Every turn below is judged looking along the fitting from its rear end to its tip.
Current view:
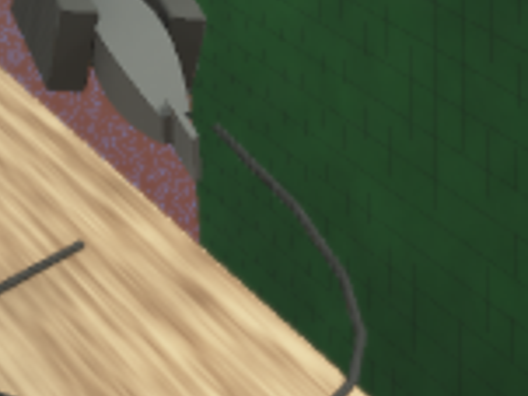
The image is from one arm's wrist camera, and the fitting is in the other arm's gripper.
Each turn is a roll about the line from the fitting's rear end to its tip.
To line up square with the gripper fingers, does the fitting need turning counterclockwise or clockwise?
Counterclockwise
